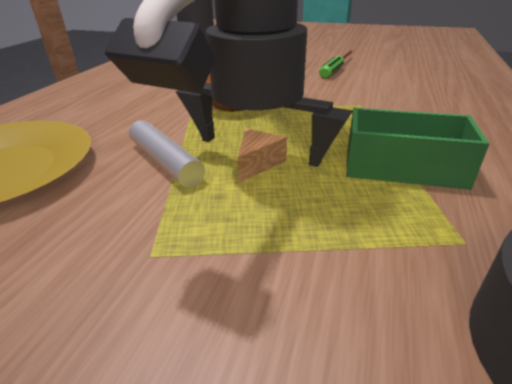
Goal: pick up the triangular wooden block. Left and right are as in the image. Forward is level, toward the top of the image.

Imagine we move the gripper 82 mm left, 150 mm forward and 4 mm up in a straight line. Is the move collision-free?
No
